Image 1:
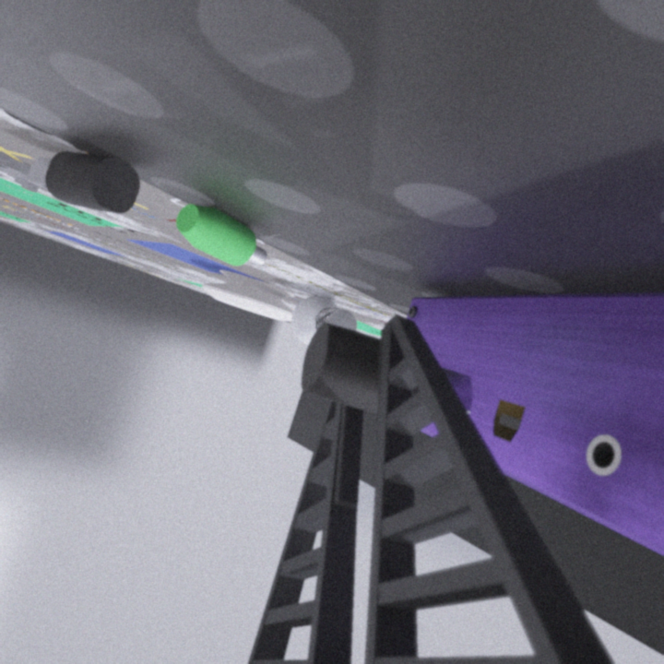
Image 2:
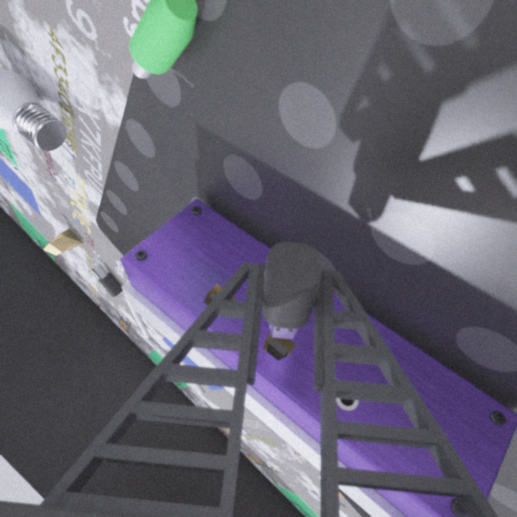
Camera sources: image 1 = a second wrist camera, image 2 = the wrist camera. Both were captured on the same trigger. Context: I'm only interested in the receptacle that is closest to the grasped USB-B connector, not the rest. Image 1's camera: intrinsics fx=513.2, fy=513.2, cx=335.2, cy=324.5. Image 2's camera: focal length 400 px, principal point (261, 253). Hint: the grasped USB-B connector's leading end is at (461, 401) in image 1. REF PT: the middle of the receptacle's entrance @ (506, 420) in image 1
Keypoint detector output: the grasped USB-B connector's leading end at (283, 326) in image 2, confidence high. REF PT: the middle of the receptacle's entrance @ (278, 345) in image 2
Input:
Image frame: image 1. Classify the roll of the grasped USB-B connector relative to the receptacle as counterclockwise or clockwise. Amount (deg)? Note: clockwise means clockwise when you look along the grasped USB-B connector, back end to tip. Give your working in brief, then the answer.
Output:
Across its tip, its midline runs from (459, 385) to (462, 417)
Matched to the receptacle, that would run from (466, 383) to (456, 418)
So it's rolled about 34° counterclockwise
Answer: counterclockwise, 34 degrees
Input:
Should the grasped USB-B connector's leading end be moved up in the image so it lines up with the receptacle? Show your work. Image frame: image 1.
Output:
Tip at (461, 401), receptacle at (506, 420)
Gap along the axis ≈ 11.8 mm
Pushed straight in, it lands at (508, 416)
Its miss has a component of 5.0 px up in the image
Scale that way ≈ 4.83 px/mm
Offset = 5.0 / 4.83 = 1.0 mm
Answer: no
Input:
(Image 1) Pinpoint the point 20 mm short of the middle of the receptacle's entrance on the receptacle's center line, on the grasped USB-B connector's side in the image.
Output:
(425, 395)
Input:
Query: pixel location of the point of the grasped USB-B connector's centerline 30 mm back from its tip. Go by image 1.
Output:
(324, 360)
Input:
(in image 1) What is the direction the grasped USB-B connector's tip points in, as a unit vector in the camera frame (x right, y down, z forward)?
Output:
[0.90, 0.30, 0.31]
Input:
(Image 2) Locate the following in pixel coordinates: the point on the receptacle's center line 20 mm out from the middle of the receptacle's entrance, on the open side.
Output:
(283, 316)
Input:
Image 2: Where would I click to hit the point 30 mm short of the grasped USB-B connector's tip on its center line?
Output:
(293, 269)
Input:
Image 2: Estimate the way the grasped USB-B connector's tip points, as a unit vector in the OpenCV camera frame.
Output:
[-0.03, 0.57, 0.82]
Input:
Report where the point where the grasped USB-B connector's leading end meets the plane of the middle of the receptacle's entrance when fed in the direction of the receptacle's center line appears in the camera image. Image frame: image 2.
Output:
(280, 342)
